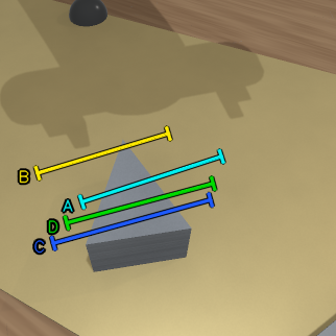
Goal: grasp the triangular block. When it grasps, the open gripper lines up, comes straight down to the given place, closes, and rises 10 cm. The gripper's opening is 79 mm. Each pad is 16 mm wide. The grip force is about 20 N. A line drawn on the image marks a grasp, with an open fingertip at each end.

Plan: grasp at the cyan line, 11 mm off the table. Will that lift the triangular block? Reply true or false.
true
